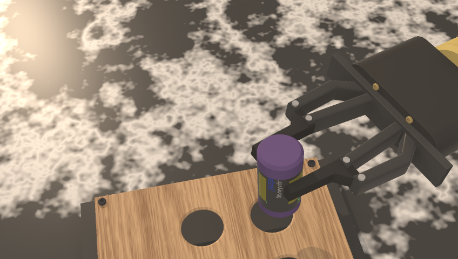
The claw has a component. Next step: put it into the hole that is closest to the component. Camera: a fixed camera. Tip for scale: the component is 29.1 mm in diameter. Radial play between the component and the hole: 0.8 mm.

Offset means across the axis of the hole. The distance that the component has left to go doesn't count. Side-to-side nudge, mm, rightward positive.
-5 mm
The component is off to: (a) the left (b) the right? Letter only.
b
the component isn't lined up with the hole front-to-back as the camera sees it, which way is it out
forward, toward the camera
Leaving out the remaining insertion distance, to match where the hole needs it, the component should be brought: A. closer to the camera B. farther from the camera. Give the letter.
B
